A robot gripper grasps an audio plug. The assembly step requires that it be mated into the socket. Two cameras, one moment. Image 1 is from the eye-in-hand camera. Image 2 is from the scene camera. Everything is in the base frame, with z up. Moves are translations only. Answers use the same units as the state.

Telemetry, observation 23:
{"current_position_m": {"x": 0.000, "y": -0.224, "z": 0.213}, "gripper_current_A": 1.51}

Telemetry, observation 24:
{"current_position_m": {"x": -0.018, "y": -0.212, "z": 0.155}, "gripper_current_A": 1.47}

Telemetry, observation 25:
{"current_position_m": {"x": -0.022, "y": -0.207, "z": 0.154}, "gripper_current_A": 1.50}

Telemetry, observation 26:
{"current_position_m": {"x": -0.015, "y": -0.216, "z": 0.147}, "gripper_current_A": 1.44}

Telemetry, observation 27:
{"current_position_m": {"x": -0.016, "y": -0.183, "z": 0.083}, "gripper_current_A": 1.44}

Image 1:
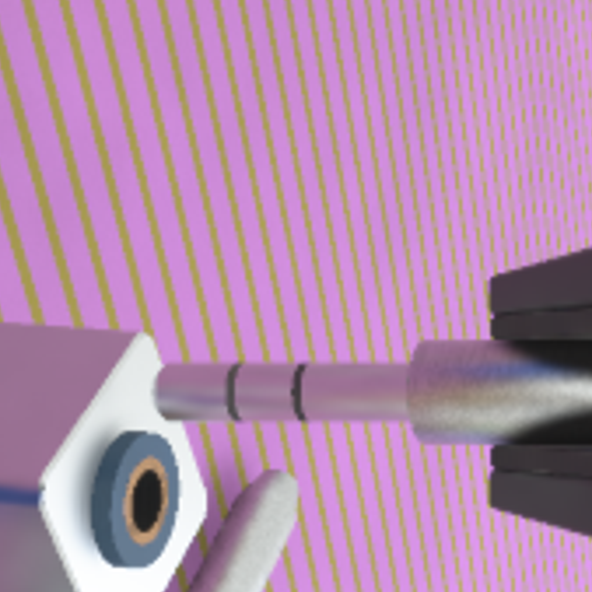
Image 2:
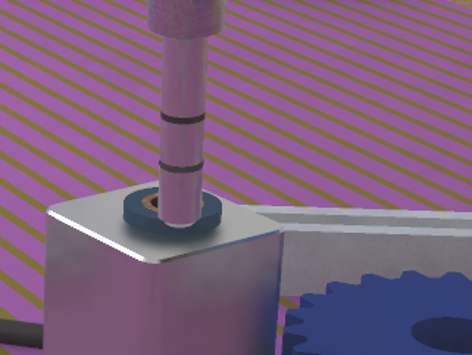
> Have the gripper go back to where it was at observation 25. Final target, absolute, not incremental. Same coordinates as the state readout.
{"x": -0.022, "y": -0.207, "z": 0.154}

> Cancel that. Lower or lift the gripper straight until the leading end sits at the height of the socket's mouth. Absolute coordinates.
{"x": -0.016, "y": -0.183, "z": 0.081}
